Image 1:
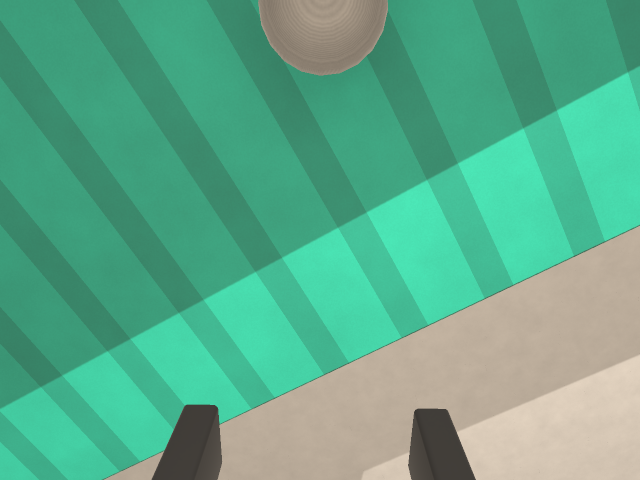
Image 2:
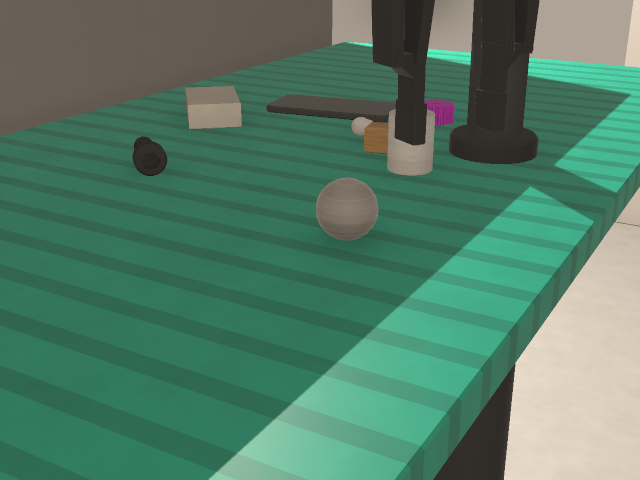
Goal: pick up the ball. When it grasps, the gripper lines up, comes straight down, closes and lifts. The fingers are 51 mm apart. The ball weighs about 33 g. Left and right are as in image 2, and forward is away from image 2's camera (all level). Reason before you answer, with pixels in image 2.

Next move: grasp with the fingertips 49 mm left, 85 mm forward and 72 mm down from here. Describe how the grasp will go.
Open fingertips: (331, 206) and (390, 194)
Their height above the table: 37 mm
Way in: clear.
The fingers overlap it by 7 mm from their tips.
They meet a corner or a slope.
That's too steep for friction to hold.
Answer: It slips out of the fingers as they lift.
